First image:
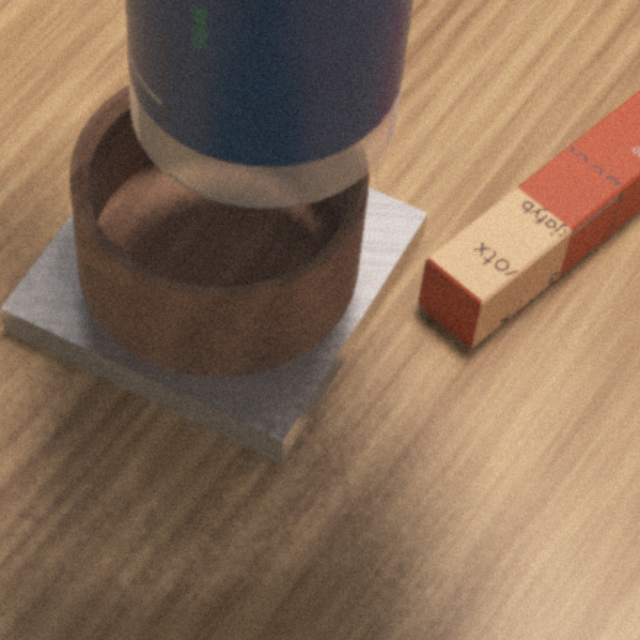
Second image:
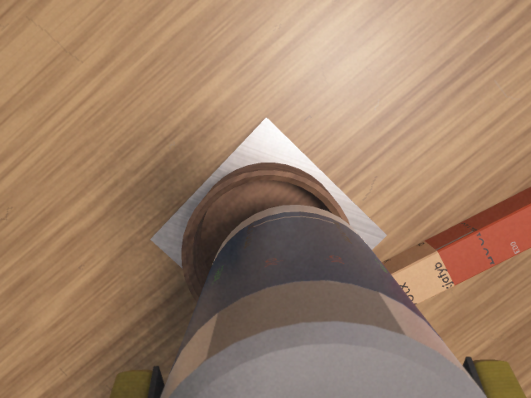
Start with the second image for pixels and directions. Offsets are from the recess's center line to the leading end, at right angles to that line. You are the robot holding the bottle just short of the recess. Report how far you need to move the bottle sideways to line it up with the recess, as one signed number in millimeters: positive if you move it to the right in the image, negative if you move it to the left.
-7 mm
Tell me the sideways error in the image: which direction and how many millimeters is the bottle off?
Right, 7 mm
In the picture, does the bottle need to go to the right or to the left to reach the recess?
It needs to go to the left.
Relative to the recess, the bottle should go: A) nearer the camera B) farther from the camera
A
